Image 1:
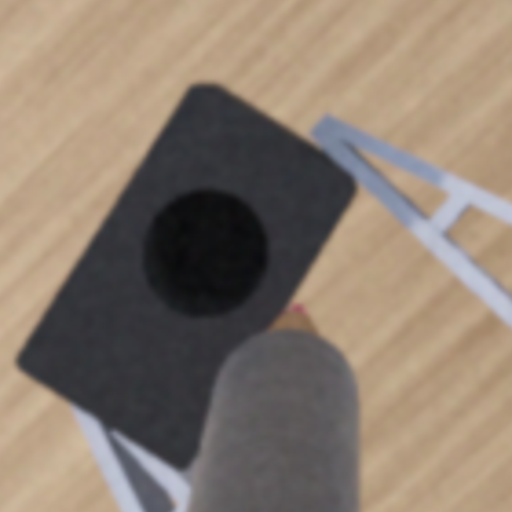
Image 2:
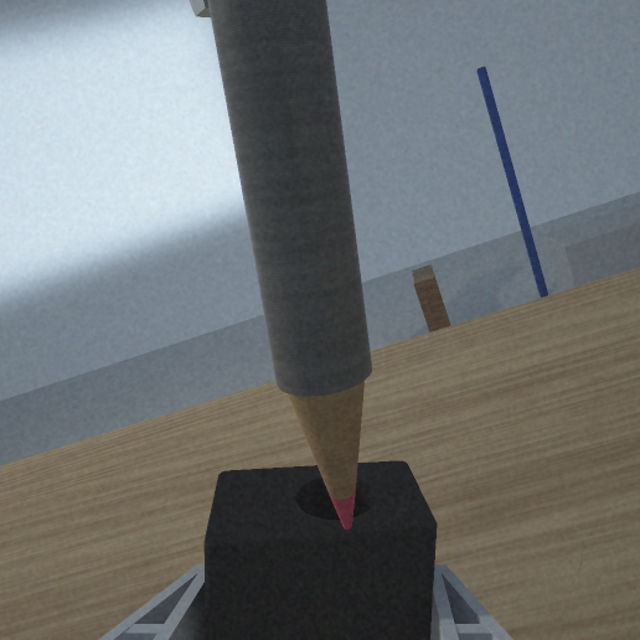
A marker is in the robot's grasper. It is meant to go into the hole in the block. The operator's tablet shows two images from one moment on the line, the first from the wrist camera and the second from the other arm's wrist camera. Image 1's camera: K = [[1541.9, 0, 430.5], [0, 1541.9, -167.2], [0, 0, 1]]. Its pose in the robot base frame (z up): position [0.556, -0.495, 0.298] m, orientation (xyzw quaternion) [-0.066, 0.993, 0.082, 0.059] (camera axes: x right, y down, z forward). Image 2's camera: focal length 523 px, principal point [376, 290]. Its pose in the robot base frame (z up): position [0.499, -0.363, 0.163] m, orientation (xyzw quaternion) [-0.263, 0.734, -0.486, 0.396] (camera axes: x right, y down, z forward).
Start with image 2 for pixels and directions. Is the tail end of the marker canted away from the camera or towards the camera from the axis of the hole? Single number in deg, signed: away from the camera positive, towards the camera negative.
-6
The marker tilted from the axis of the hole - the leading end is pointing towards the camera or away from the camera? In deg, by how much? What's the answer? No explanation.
Away, 6°
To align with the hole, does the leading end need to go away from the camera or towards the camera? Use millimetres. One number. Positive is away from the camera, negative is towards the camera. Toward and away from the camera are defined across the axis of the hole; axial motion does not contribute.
15
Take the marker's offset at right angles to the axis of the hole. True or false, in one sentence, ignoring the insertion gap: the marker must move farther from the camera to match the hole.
True, it must move farther from the camera.
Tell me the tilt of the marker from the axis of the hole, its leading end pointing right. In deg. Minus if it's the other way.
9
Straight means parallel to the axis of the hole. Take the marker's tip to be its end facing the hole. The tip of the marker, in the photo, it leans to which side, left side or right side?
right
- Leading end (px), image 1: [297, 309]
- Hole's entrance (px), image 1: [205, 253]
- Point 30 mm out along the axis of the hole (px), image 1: [187, 280]
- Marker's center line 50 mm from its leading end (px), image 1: [279, 465]
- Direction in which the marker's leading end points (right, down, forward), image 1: [-0.05, -0.02, 1.00]
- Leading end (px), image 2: [347, 526]
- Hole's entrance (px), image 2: [336, 496]
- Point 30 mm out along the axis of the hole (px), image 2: [339, 365]
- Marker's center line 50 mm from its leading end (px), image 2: [309, 277]
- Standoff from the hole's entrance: 2 mm
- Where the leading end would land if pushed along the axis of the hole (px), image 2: [347, 537]
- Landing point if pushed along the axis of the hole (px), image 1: [297, 306]
